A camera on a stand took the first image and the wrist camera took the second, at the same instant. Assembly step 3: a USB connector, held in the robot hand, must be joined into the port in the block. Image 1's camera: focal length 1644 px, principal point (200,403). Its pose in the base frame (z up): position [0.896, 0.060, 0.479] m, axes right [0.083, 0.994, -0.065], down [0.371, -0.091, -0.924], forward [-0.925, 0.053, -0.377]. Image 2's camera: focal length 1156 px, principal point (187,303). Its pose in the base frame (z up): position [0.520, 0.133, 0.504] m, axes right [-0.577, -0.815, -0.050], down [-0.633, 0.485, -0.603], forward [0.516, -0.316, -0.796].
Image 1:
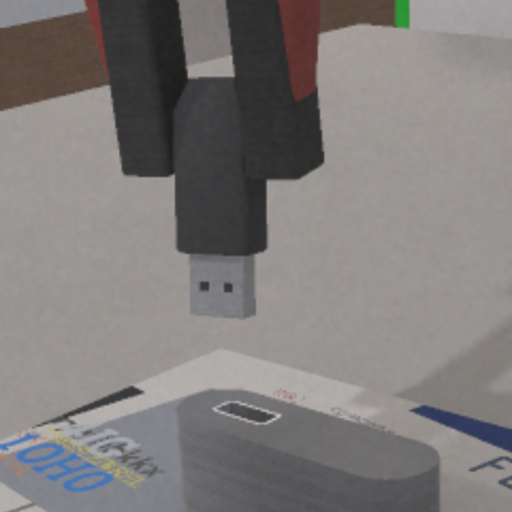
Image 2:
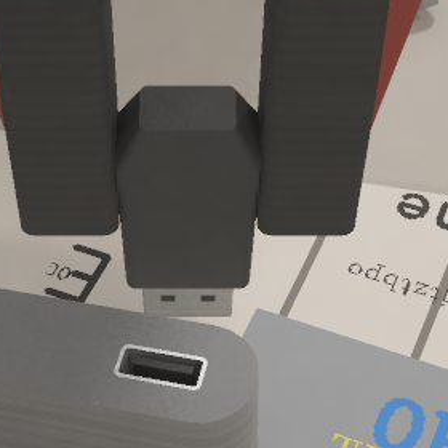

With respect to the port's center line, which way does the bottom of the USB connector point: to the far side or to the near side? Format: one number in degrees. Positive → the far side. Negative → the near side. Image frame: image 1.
-10
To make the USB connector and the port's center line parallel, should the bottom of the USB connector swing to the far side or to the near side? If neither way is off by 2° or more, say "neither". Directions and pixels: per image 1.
Far side
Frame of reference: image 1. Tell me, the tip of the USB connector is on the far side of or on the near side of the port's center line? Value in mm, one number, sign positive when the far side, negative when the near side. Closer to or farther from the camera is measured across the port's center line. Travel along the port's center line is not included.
4
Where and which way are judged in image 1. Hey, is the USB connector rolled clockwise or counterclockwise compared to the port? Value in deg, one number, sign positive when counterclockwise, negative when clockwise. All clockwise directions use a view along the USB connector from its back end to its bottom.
14
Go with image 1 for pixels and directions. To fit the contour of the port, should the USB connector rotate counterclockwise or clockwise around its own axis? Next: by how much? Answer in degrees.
Clockwise, 14°
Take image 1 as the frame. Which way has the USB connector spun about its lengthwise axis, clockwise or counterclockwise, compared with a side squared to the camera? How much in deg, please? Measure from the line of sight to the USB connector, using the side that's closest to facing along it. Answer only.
Clockwise, 31°
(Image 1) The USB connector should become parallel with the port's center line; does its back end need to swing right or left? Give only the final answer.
Left
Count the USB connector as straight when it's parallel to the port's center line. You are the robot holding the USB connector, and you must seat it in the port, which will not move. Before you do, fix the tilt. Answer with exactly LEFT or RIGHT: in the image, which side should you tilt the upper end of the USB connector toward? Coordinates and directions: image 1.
LEFT
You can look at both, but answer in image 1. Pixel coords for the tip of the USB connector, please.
(222,315)
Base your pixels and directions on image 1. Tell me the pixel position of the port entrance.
(246,412)
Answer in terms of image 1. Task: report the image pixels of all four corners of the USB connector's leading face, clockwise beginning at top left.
(189,314), (201,311), (256,315), (244,319)
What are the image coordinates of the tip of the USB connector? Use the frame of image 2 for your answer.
(187,302)
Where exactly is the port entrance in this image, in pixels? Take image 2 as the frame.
(160,367)
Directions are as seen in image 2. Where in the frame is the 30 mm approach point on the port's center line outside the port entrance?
(145,239)
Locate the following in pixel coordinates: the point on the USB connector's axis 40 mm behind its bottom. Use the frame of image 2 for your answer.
(187,131)
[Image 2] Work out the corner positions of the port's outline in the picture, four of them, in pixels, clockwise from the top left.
(126,347), (203,361), (196,387), (117,372)
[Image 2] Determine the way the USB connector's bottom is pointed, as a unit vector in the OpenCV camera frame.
[0.00, 0.46, 0.89]
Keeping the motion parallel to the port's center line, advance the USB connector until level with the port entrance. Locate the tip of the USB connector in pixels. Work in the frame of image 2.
(194,376)
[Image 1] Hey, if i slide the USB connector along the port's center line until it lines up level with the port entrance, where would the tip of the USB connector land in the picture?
(228,405)
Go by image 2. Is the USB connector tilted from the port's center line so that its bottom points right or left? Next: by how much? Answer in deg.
Left, 2°
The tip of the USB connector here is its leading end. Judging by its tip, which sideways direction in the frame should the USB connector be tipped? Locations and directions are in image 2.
Right
